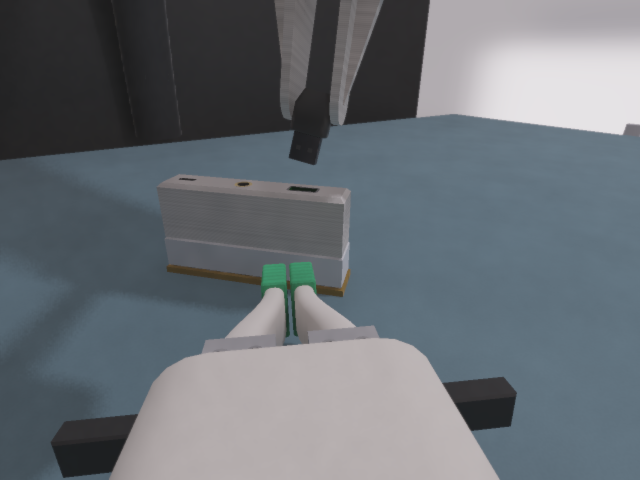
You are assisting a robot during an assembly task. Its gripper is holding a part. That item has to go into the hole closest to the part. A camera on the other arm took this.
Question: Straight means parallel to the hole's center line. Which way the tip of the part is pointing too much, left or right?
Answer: It points too much to the left.
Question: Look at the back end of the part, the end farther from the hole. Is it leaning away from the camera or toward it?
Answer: Away
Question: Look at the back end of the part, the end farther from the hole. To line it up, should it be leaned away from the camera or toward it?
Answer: Toward it
